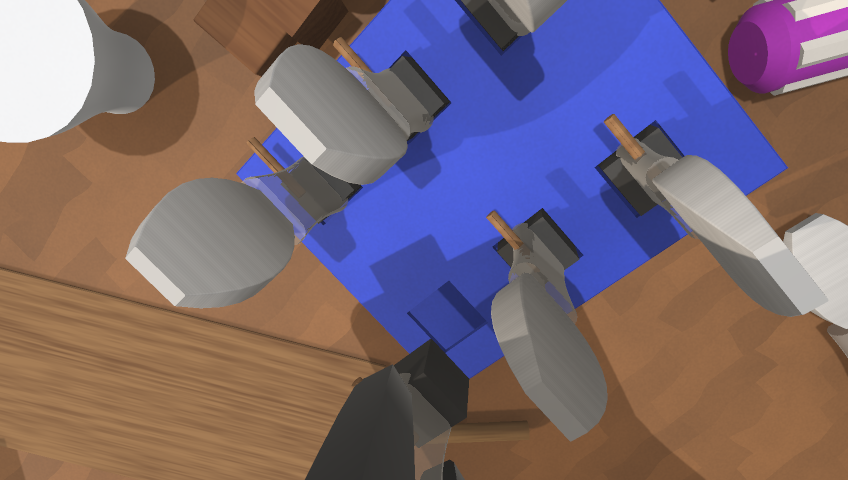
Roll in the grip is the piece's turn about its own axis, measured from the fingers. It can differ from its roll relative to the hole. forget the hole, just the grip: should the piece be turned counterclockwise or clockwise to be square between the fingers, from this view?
clockwise
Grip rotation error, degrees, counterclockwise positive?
+13.5°
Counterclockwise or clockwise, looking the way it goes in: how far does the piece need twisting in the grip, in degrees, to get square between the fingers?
clockwise, 13.5 degrees
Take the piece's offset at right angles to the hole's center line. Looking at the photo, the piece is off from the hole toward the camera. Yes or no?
No
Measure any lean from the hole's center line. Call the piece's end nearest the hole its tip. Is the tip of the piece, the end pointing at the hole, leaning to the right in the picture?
No
